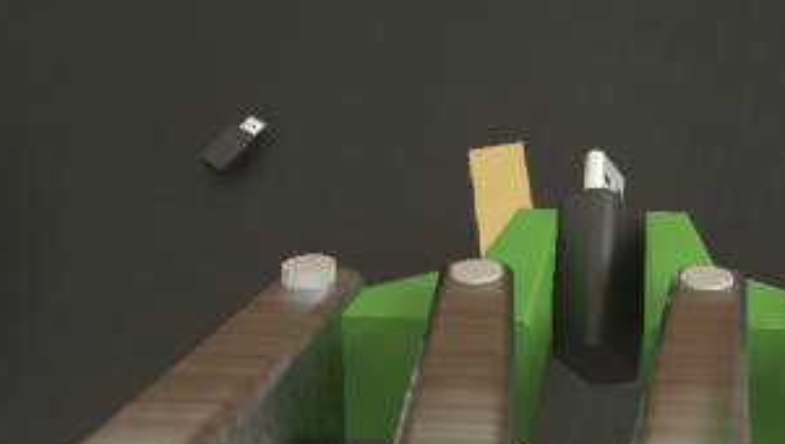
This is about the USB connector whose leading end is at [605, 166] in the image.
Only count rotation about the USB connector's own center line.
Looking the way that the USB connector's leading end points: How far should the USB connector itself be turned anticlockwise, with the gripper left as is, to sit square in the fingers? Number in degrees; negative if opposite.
-24
